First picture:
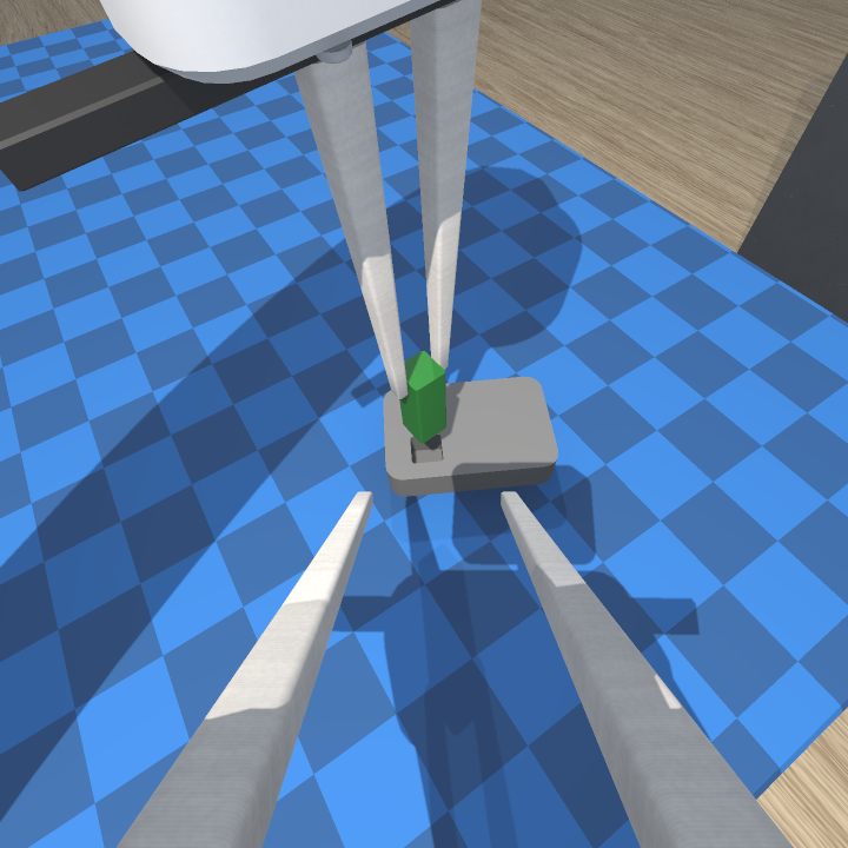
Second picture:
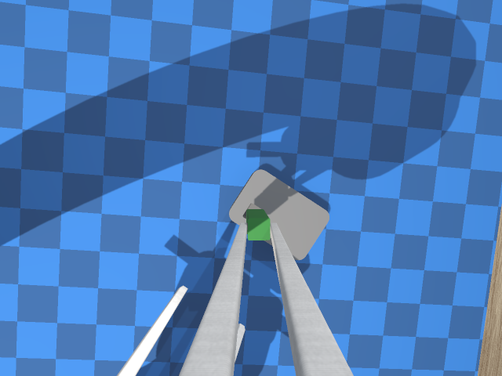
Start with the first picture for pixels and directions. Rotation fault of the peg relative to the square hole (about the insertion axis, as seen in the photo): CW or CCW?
CCW

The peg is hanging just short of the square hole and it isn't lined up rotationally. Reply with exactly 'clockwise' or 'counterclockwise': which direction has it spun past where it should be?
counterclockwise
